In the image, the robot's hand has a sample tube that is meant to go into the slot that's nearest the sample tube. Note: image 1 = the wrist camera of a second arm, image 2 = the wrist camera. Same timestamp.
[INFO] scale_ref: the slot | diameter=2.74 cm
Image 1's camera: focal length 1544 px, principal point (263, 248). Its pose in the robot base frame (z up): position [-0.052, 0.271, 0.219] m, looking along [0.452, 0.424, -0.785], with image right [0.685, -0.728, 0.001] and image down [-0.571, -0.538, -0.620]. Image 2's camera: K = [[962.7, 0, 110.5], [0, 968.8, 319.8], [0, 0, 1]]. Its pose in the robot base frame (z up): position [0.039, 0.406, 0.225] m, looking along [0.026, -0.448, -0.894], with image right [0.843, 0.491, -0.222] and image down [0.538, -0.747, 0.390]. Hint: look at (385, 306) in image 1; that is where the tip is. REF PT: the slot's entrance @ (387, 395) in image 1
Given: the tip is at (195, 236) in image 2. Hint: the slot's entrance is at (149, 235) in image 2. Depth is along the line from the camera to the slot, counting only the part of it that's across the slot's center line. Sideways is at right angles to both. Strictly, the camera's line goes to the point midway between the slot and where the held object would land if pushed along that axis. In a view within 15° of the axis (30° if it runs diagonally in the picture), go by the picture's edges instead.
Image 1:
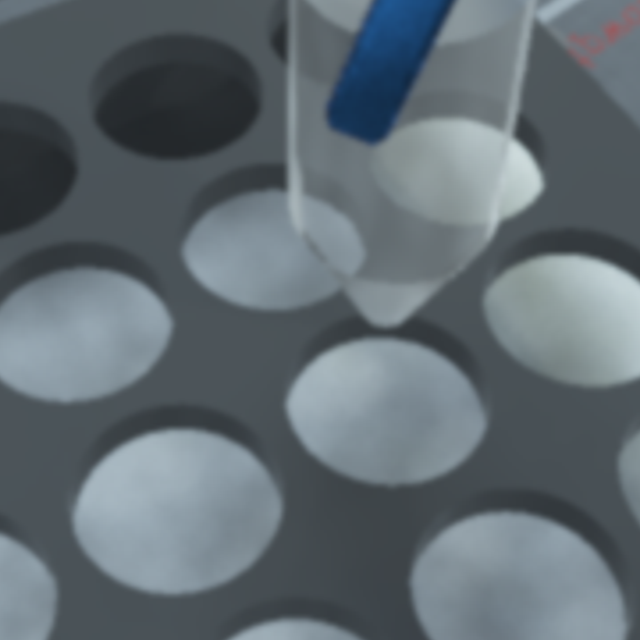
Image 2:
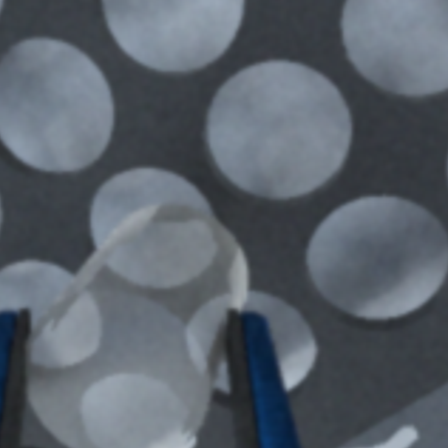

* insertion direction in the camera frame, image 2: [0.22, -0.39, 0.89]
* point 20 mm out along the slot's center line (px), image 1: (398, 306)
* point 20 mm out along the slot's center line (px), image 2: (128, 270)
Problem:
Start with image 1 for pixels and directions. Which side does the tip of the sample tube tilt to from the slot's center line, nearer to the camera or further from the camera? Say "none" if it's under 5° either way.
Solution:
none
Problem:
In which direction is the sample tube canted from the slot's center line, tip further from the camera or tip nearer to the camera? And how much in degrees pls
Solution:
further, 2°
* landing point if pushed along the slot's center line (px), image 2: (199, 226)
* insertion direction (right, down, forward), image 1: [0.00, 0.62, 0.78]
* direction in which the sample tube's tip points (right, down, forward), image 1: [0.02, 0.60, 0.80]
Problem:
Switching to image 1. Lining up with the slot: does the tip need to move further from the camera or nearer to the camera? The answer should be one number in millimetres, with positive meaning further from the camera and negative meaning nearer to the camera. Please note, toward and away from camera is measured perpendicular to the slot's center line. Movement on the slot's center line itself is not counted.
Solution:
-10.2
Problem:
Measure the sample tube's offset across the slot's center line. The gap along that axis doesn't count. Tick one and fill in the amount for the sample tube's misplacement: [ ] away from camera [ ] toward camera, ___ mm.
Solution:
Away from camera, 10.2 mm
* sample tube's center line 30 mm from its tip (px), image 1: (397, 163)
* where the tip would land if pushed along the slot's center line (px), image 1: (382, 331)
